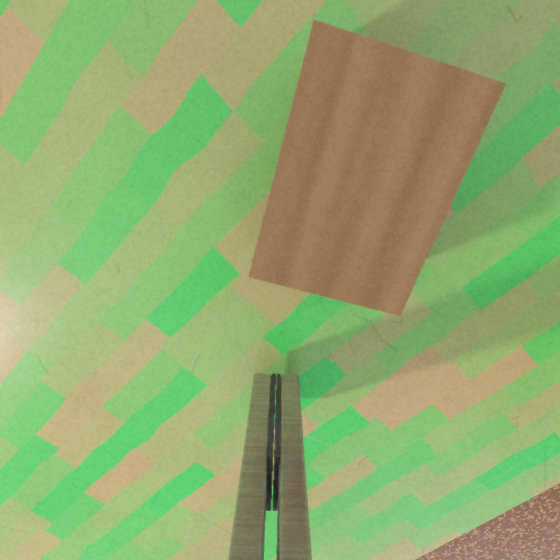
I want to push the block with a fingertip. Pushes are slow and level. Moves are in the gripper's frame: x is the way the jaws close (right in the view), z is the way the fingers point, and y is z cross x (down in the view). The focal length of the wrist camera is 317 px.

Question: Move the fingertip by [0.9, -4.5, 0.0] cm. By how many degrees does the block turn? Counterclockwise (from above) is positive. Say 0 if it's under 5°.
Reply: 0

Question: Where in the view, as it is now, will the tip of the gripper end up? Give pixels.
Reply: [316, 251]
